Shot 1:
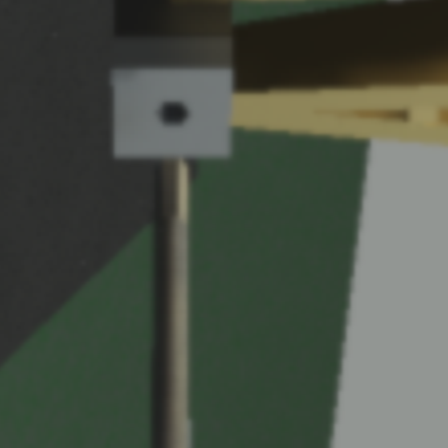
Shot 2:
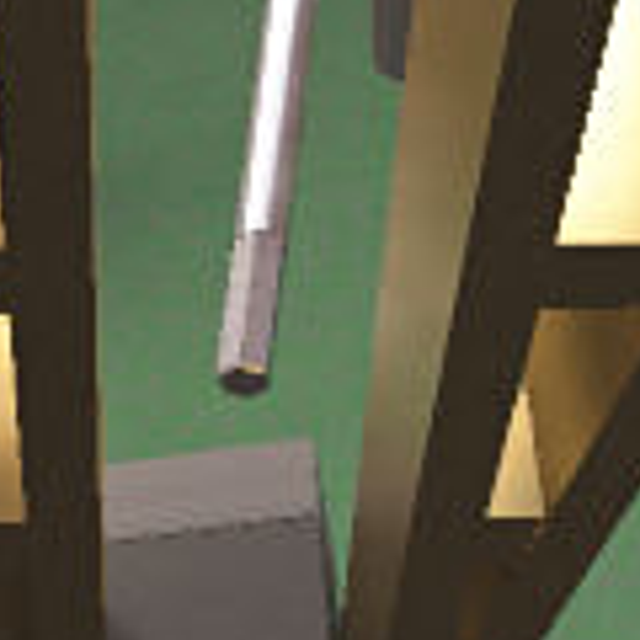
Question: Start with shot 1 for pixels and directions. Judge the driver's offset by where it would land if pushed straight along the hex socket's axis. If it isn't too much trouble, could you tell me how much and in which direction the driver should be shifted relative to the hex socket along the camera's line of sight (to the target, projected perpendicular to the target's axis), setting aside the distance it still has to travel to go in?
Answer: 1.6 mm away from the camera
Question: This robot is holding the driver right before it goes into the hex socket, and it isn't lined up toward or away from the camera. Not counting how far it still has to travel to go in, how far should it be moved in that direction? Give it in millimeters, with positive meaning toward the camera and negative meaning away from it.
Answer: -1.6 mm
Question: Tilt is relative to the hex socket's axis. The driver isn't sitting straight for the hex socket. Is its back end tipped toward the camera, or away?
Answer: Toward
